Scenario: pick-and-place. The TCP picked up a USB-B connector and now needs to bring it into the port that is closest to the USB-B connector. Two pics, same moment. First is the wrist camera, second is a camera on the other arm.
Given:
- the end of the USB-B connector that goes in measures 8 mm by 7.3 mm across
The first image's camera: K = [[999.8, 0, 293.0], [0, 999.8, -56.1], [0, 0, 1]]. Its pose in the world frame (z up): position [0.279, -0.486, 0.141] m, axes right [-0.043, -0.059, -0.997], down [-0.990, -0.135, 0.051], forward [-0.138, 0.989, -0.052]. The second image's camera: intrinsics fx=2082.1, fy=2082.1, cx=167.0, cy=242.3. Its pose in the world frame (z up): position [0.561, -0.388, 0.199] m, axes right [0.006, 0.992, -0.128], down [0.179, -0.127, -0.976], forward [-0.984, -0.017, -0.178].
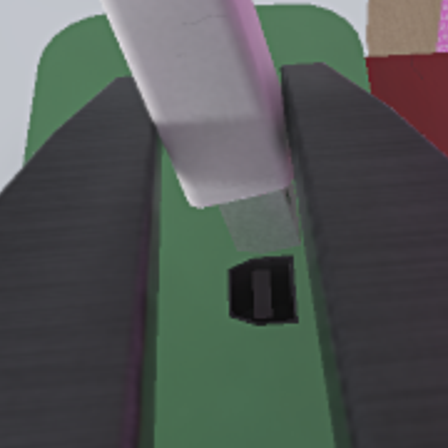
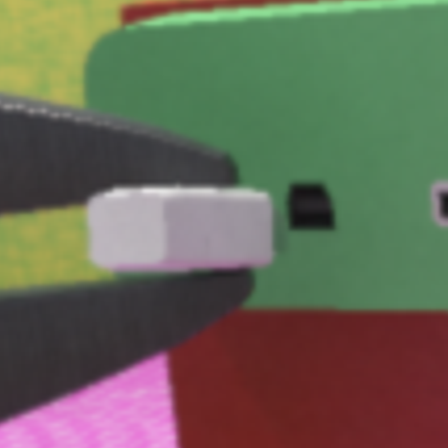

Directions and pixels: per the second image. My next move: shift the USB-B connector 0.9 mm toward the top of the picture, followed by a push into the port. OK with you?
Not yet. Tilt the USB-B connector's back end 9° toward the bottom of the picture and 12° away from the viewer, pivoting on its leading end. Then make that move, and guide it straight in.
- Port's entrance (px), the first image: (262, 290)
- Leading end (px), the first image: (267, 225)
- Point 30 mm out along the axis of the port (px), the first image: (255, 145)
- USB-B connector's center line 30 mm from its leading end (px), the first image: (192, 27)
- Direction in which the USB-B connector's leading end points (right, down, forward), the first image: [0.23, 0.80, 0.55]
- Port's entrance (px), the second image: (309, 206)
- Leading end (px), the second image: (264, 230)
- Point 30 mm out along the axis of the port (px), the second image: (211, 246)
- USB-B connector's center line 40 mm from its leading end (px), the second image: (151, 229)
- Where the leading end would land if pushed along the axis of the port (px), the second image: (310, 212)
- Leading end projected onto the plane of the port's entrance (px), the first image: (269, 289)
